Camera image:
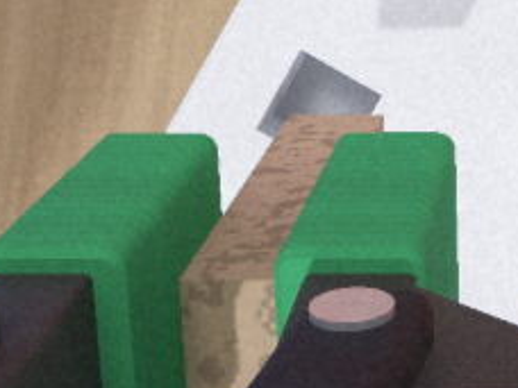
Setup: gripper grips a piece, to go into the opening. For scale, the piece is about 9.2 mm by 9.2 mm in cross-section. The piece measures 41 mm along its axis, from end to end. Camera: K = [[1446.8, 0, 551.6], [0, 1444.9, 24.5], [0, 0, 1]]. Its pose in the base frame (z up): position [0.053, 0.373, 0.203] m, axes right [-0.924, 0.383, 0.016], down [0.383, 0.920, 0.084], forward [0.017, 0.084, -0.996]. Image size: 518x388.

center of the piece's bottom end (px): (338, 158)
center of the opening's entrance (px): (318, 112)
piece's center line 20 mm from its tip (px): (301, 232)
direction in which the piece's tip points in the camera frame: [0.01, -0.22, 0.97]

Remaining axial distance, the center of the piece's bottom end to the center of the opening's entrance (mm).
Hard to tell from nearly end-on: about 14 to 31 mm. A look from the side would settle it.
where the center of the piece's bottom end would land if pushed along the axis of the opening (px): (359, 131)
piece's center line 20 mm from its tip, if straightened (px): (307, 200)

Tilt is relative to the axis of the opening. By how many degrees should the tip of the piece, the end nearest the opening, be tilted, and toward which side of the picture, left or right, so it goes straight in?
1.7° to the left

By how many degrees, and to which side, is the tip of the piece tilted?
1.7° to the right

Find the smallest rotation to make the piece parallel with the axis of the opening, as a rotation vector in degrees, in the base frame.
[7, -5, 0]

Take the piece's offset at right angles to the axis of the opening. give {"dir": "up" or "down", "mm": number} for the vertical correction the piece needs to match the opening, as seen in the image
{"dir": "up", "mm": 2.1}

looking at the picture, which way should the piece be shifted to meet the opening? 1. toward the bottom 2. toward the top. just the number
2

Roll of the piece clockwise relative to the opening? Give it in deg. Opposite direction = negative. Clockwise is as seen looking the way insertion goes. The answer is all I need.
-30.4

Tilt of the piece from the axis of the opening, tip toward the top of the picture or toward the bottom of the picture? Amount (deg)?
8.2 deg up

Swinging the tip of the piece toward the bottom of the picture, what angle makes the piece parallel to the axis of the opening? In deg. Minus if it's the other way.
8.2

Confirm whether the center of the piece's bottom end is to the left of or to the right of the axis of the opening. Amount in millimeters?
4.4 mm right

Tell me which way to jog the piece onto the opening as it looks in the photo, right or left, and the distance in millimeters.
Left, 4.4 millimeters

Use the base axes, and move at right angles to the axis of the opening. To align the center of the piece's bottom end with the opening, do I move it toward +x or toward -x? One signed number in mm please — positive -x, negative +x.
-3.3

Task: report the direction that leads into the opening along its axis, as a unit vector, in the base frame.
[0.00, 0.00, -1.00]
